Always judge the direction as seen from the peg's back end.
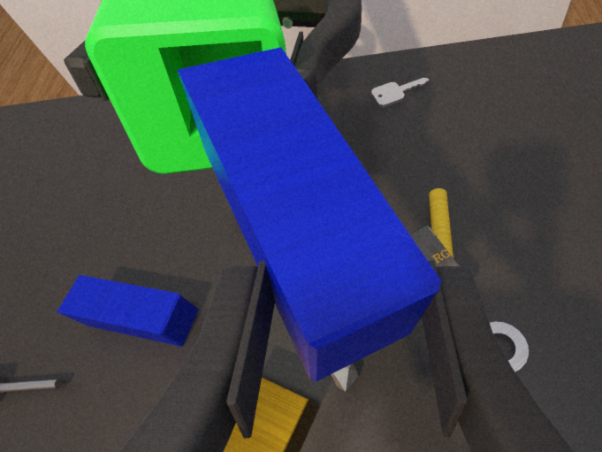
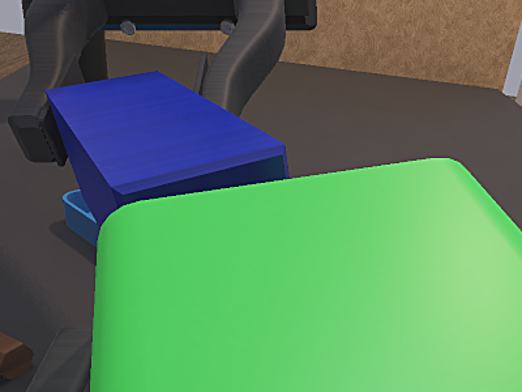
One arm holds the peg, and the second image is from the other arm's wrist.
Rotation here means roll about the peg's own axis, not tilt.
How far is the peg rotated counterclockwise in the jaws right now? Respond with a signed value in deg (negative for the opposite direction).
-5

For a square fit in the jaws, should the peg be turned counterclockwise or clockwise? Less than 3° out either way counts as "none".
Counterclockwise
